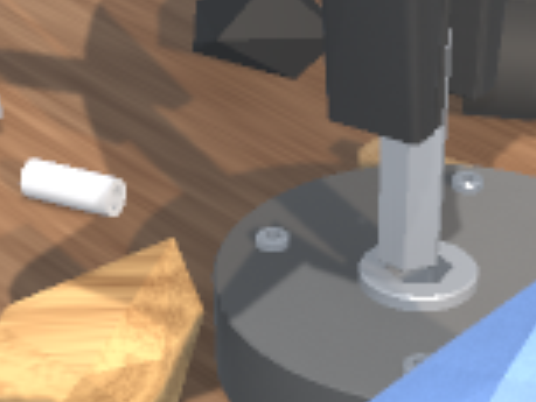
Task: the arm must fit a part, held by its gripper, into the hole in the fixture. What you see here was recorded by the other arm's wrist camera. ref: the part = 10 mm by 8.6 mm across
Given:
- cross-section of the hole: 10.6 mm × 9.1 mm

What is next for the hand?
Twist the part 18.4° clockwise, as seen from its top. Move the part 0.16 cm right and 0.12 cm farther from the camera. Then slide it straight in.
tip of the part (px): (408, 257)
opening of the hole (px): (418, 266)
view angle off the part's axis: 59.5°
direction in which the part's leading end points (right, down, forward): [-0.03, 0.79, 0.62]
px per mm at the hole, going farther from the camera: 3.4
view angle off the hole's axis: 59.2°
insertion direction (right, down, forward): [-0.03, 0.79, 0.62]
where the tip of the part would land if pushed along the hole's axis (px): (407, 270)
